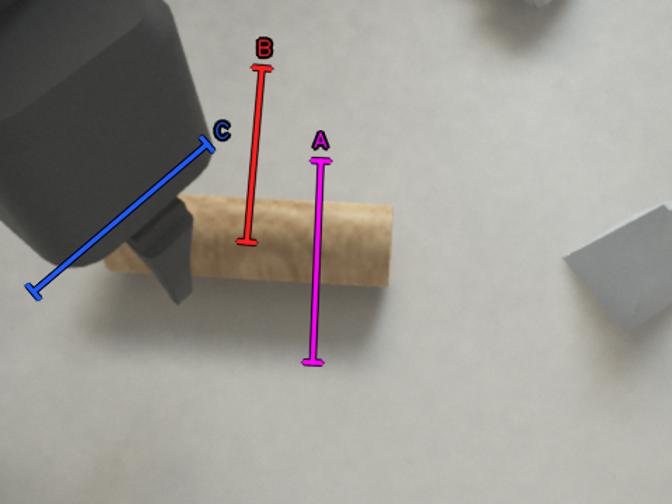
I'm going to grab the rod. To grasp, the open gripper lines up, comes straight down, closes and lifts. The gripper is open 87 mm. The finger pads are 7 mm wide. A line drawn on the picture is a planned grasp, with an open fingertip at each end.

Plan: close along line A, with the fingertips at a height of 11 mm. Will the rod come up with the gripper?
Yes
